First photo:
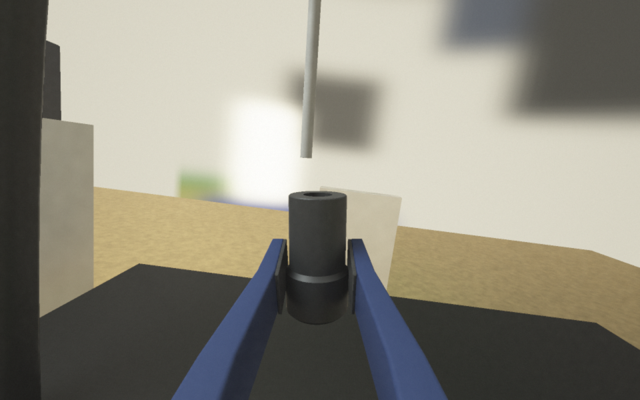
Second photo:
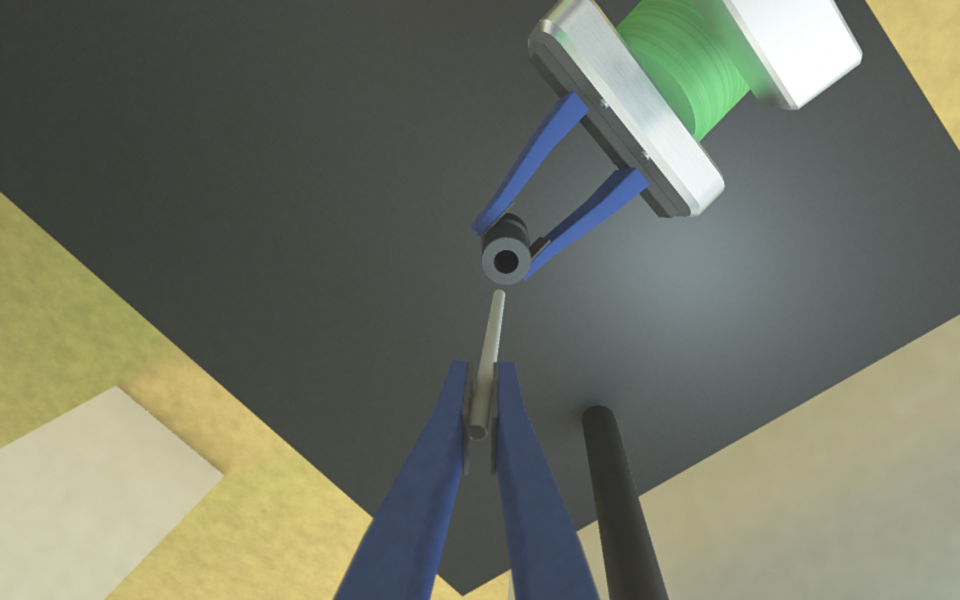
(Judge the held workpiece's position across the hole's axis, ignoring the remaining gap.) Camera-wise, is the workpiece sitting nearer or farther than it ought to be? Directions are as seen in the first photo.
farther

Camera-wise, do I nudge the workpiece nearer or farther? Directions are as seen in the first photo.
nearer

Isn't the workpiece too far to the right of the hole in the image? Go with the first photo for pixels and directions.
No

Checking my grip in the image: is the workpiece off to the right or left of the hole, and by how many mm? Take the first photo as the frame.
Left, 5.2 mm

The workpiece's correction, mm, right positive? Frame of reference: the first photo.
5.2 mm

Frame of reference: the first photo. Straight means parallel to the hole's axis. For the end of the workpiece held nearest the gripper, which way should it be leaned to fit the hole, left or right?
left

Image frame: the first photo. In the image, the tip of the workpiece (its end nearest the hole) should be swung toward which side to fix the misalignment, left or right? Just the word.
right

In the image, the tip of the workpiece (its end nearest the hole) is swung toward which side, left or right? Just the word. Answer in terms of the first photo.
left

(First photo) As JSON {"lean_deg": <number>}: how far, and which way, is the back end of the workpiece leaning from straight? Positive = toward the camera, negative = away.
{"lean_deg": -2}
